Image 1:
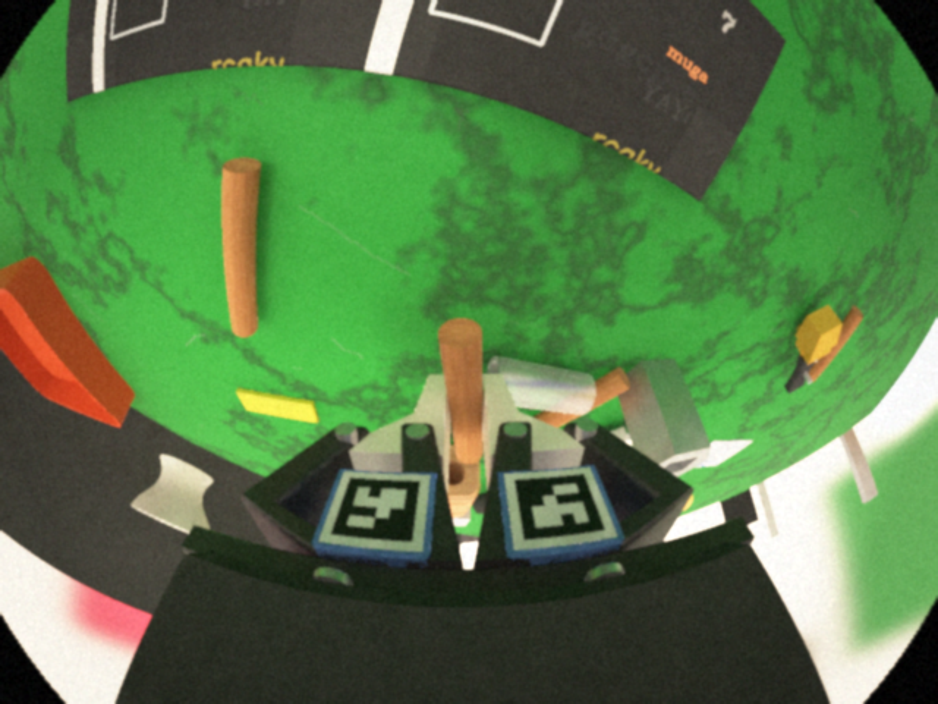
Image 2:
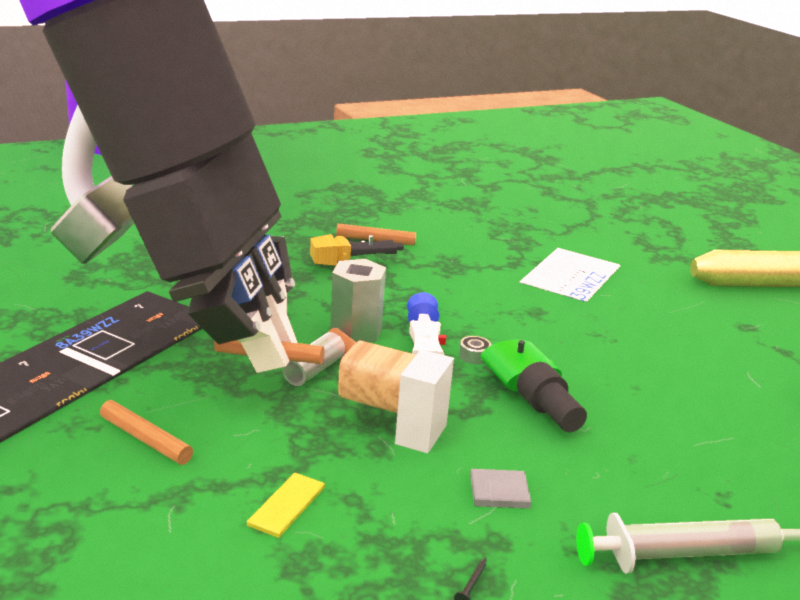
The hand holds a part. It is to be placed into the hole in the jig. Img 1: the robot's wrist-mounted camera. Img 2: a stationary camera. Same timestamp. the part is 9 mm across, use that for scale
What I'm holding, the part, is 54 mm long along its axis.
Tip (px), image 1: (469, 451)
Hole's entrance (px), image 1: (452, 472)
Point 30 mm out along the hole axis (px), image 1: (462, 438)
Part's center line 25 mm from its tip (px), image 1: (466, 411)
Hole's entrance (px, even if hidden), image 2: (350, 364)
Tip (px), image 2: (322, 355)
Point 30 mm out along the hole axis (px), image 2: (294, 349)
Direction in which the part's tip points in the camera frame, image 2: [0.98, 0.11, -0.16]
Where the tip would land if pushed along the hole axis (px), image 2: (353, 363)
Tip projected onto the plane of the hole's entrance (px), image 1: (462, 469)
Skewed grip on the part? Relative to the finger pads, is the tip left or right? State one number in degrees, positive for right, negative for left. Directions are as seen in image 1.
2.0
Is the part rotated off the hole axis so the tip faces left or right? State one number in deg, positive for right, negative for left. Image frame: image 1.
10.6
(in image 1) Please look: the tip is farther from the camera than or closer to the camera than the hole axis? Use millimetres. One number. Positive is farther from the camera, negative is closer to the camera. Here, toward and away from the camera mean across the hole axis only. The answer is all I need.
2.8
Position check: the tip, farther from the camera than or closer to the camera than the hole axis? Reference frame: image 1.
Farther
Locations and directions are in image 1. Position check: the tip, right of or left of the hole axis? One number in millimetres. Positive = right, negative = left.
3.3
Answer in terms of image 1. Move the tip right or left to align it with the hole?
Left
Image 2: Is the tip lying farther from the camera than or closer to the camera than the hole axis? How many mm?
4.3 mm farther
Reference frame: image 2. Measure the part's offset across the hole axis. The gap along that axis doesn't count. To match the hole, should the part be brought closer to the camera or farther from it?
Closer
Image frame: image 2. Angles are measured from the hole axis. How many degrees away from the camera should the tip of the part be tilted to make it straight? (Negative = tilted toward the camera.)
-7.3°
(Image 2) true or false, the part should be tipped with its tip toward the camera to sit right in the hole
true
